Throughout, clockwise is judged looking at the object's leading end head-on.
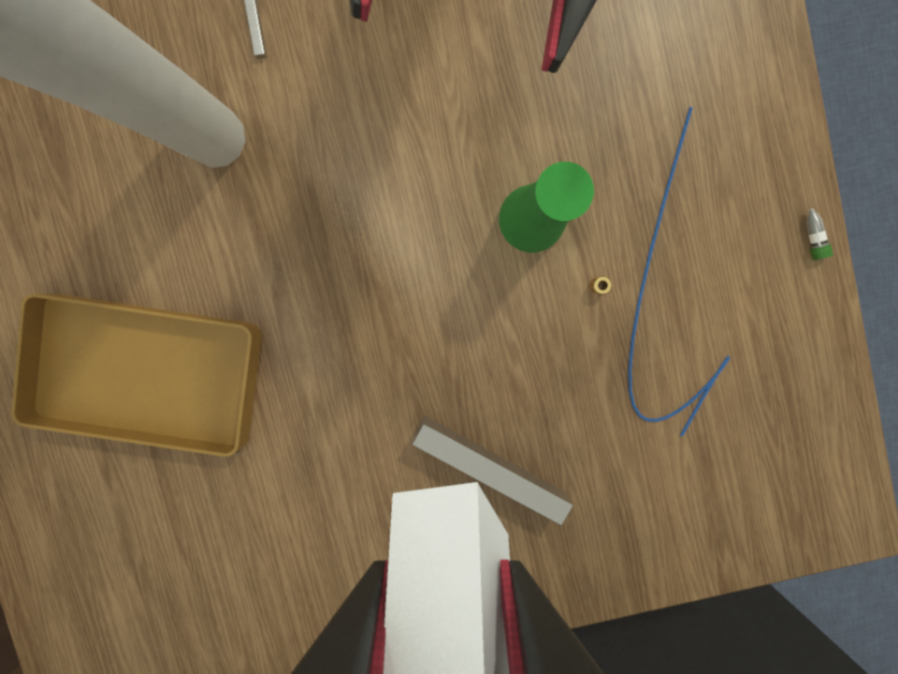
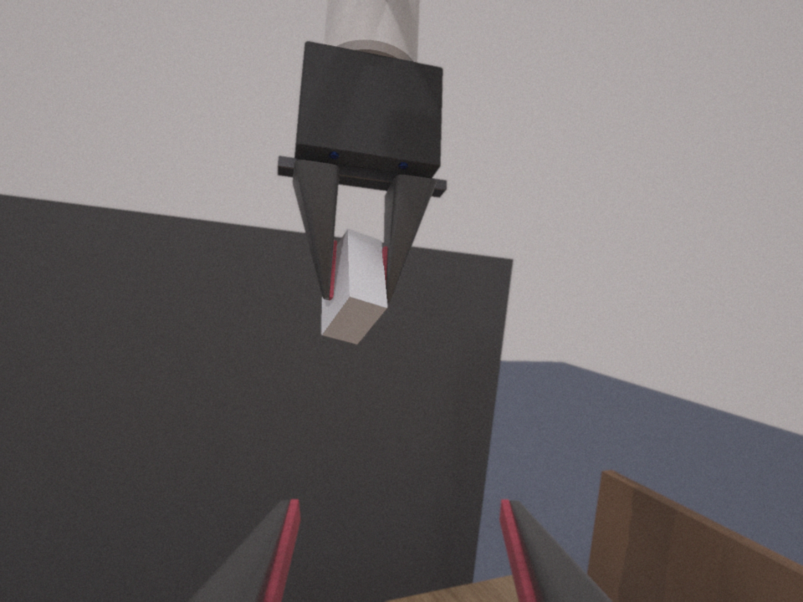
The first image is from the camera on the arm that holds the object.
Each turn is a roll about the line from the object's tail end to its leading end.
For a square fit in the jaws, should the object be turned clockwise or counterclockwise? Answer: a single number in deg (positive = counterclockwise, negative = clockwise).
17
